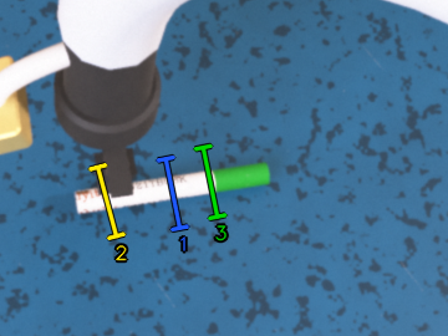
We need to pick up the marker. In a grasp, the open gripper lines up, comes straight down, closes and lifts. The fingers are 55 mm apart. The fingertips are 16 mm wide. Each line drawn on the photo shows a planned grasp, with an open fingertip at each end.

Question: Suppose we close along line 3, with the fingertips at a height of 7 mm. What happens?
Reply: It's held firmly, and lifts cleanly.
